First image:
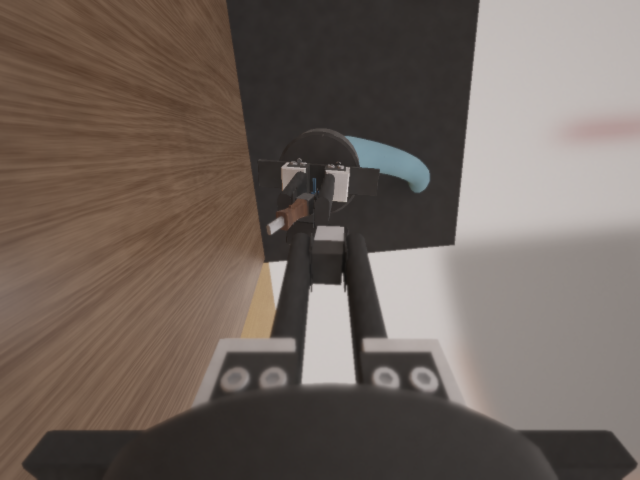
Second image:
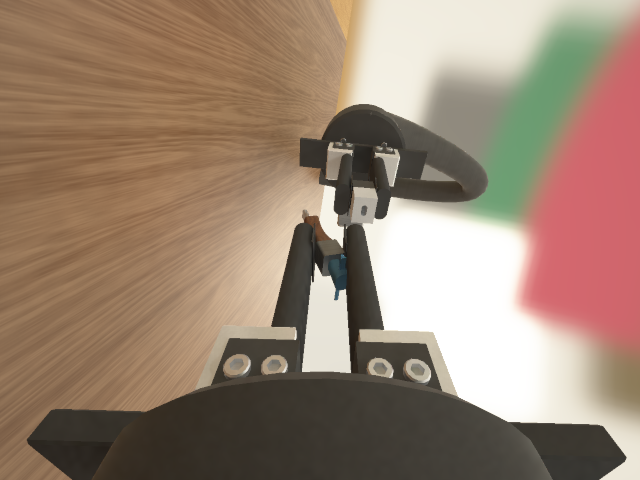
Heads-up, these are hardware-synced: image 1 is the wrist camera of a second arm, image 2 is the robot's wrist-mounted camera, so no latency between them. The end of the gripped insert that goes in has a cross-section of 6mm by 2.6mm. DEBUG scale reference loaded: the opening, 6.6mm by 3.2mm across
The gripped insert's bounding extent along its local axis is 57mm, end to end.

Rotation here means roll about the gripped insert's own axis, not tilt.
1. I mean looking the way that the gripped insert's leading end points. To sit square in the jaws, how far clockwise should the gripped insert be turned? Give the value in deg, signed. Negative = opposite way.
-4
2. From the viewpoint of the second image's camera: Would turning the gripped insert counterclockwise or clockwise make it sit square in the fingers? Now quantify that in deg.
counterclockwise, 4 deg
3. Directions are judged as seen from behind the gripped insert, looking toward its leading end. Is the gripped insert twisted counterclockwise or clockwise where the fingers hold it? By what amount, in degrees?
clockwise, 4 deg
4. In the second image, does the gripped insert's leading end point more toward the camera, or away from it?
away
